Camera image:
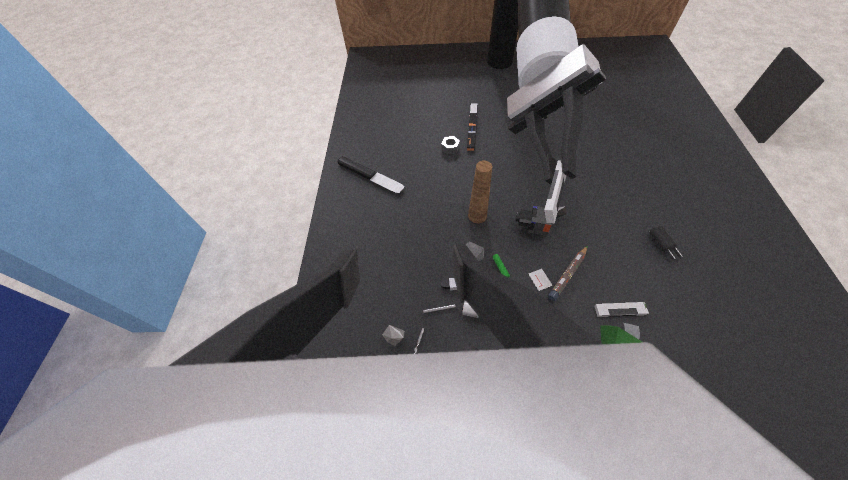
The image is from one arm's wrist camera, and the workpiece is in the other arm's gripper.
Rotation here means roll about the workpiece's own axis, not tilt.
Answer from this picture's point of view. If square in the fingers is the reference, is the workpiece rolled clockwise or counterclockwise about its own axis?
Clockwise
